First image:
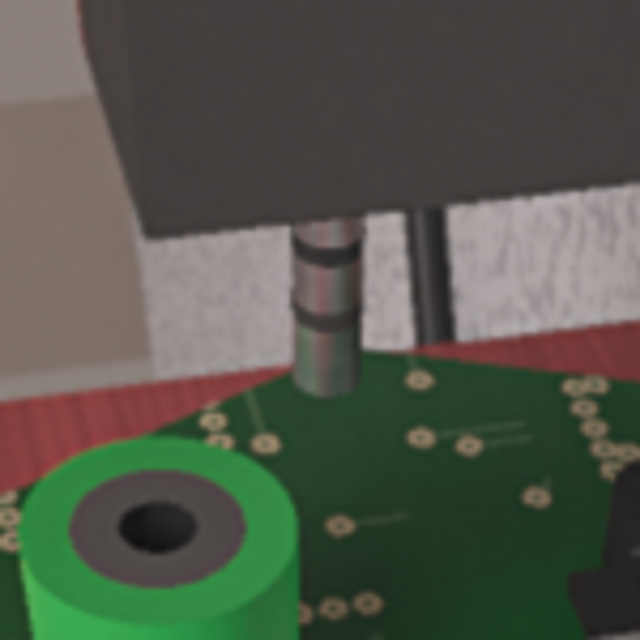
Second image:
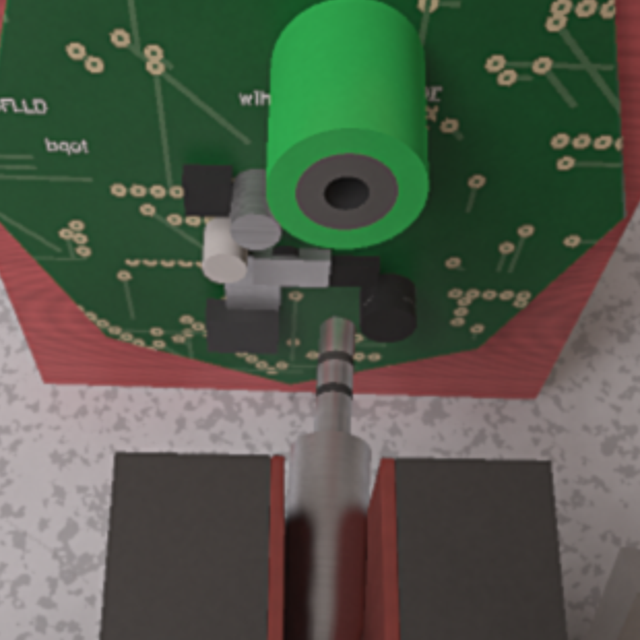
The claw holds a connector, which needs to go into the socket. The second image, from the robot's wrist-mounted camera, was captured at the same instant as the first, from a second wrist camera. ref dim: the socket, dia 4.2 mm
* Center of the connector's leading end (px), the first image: [326, 382]
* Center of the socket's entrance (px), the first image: [158, 527]
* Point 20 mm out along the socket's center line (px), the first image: [123, 163]
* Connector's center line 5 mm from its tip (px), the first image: [327, 294]
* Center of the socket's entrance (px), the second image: [346, 193]
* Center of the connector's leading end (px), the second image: [338, 324]
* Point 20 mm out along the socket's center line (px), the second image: [345, 383]
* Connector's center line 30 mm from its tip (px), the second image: [321, 613]
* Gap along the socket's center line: 8 mm
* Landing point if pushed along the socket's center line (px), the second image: [338, 261]
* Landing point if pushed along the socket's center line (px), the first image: [327, 503]

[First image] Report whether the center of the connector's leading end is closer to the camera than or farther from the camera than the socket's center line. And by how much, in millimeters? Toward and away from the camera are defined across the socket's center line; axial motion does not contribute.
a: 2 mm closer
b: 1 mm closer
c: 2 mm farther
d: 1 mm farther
c

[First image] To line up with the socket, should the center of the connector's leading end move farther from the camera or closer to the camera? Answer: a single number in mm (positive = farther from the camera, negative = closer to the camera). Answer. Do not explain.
-2

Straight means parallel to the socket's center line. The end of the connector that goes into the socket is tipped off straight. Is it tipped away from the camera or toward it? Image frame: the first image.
away

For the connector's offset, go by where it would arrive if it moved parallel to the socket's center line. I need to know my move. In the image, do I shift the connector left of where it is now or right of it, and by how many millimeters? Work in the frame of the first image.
Left of it, 9 mm

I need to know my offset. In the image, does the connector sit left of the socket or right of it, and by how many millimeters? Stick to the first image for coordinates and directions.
Right of it, 9 mm
